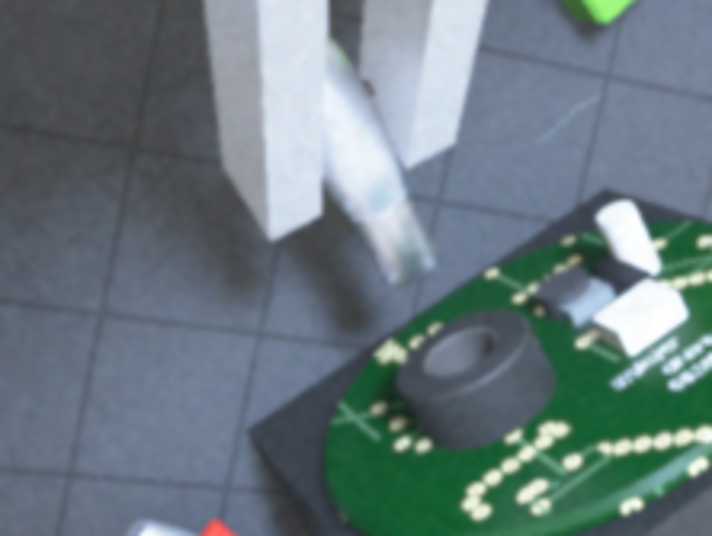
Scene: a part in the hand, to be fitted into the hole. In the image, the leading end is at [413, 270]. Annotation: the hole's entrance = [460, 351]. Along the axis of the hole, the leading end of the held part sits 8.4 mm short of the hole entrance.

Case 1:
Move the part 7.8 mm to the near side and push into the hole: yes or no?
Yes. It's already straight, so go ahead.
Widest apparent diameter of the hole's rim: 72 px
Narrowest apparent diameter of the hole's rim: 34 px
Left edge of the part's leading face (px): [385, 284]
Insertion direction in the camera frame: [0.46, 0.83, 0.32]
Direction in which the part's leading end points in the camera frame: [0.46, 0.83, 0.32]
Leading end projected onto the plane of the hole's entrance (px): [442, 326]
